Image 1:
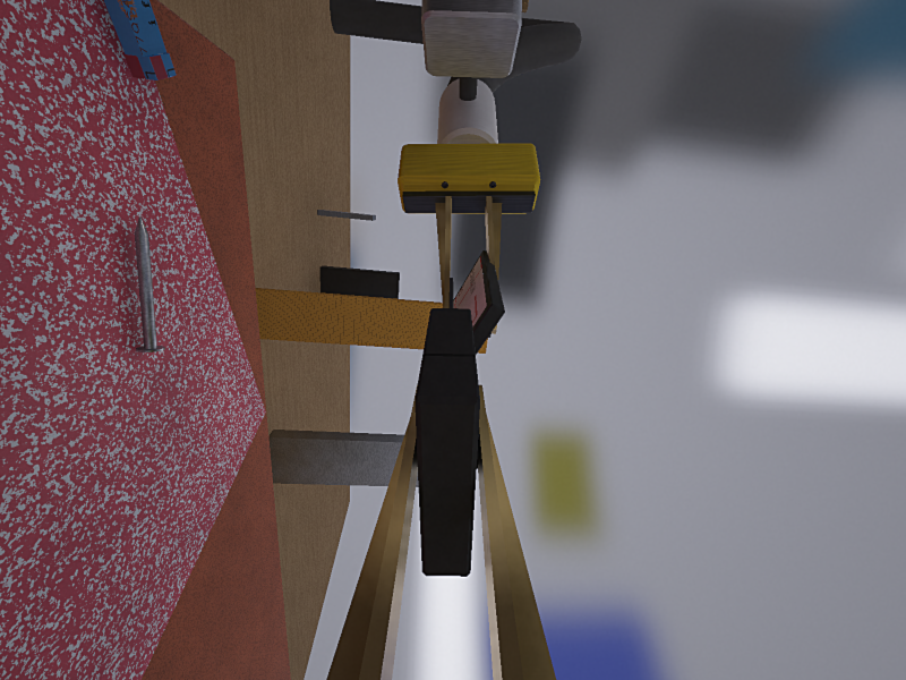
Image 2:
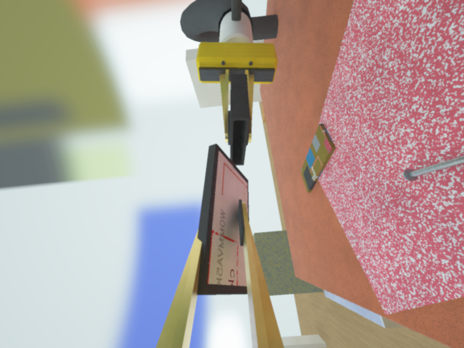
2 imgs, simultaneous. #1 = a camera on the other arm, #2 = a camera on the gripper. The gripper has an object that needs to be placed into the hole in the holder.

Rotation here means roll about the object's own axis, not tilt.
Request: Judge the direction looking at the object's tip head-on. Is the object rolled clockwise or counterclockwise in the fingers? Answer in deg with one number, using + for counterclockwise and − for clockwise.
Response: -29

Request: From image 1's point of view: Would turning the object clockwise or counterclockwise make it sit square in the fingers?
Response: Counterclockwise
